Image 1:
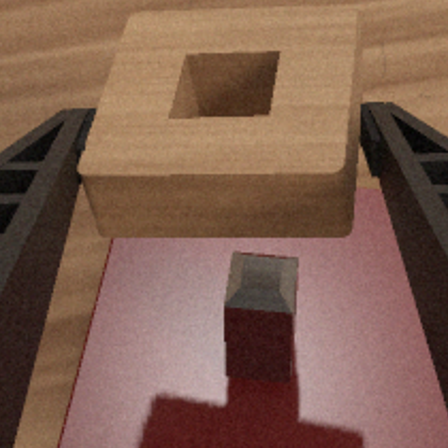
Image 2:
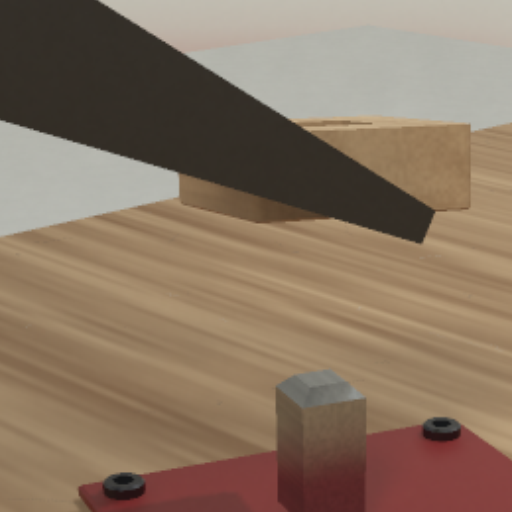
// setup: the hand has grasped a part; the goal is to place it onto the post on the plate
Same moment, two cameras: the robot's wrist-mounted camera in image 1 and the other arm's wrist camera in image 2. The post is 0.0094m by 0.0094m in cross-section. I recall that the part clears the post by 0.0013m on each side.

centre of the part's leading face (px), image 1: [239, 148]
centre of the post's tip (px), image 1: [261, 272]
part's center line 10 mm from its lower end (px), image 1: [226, 88]
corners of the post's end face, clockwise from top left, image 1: [244, 255], [283, 258], [279, 290], [239, 287]
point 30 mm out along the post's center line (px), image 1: [263, 121]
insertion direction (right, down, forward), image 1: [0.00, 0.74, 0.67]
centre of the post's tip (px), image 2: [320, 378]
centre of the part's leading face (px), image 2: [321, 206]
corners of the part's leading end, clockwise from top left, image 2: [177, 203], [375, 191], [475, 209], [256, 224]
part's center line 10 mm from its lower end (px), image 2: [319, 129]
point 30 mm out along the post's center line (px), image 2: [318, 159]
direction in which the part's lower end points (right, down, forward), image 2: [0.02, 0.96, 0.27]
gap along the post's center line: 22.9 mm
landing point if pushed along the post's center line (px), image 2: [322, 368]
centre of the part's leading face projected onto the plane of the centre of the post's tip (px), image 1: [240, 260]
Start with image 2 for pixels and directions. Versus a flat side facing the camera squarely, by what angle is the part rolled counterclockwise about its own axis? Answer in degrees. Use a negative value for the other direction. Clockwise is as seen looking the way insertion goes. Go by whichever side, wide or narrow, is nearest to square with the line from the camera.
+23
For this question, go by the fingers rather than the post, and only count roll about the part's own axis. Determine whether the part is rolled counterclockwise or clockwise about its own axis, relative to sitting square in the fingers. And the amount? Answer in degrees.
clockwise, 9°
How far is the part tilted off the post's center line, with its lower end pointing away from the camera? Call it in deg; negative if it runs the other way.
-9
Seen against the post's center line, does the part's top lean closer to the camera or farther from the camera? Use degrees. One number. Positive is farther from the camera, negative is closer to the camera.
+9
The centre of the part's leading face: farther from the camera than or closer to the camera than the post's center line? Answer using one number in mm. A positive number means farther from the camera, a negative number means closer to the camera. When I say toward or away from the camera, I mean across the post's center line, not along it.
+3.6
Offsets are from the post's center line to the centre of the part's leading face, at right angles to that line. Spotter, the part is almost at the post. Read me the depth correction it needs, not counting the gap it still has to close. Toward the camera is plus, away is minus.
+3.6 mm
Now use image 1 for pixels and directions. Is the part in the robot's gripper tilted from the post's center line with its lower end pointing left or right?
right
